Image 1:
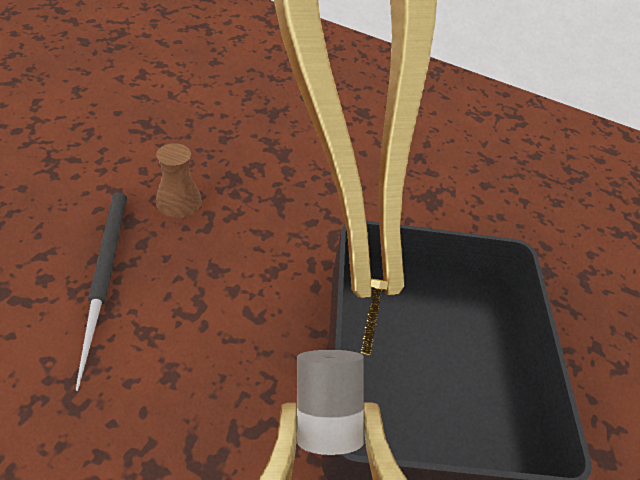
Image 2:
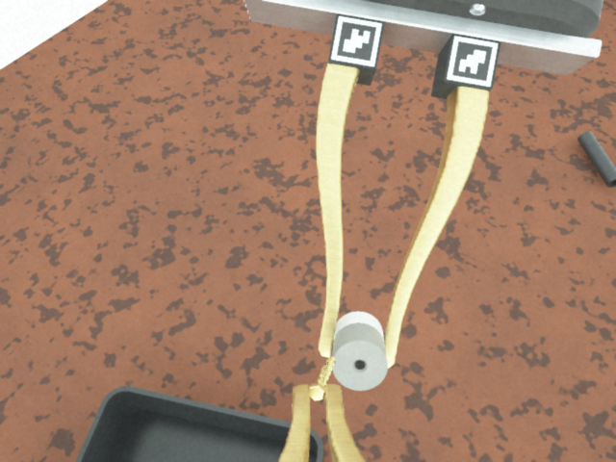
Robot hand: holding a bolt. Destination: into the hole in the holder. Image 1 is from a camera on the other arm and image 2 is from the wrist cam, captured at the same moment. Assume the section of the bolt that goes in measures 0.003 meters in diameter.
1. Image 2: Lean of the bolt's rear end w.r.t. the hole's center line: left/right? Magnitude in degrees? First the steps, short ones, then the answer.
Leading end at (331, 360)
20 mm back along its center line: (316, 392)
If it were straight, that would be at (329, 393)
The difference has a component of 13.0 px left
At about 3.37 px/mm, that's 13.0 / 3.37 = 3.9 mm
Its rear end leans asin(3.9 / 20) = 11° that way, so its leading end points right
Answer: Left, 11°

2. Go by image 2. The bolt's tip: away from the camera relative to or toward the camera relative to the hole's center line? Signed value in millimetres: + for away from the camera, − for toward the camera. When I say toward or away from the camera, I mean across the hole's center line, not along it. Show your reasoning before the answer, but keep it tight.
Image 2: leading end at (331, 360), hole at (359, 365)
Image 1: leading end at (365, 353), hole at (330, 356)
Let g be the gap along the axis, d the offset away from image 2's camera, and s the offset to the right in image 2
s ≈ -9.5 mm
In image 2 it looks -2.1 mm out along the axis: 0.49 g + 0.87 d + 0.05 s = -2.1
In image 1 it looks 0.7 mm out along the axis: 0.98 g + 0.2 d - 0.04 s = 0.7
Solving: g = 0.8 mm, d = -2.3 mm
Answer: -2.3
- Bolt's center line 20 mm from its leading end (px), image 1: (378, 282)
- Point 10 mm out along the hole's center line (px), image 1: (330, 320)
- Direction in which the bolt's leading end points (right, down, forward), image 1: [-0.19, 0.98, -0.04]
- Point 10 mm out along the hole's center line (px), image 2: (360, 381)
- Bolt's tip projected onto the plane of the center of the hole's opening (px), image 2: (331, 359)
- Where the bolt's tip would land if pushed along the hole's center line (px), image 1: (365, 356)

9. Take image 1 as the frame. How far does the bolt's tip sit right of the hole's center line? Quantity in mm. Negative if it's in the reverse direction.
9.8

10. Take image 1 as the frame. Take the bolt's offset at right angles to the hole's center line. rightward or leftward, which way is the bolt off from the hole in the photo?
rightward
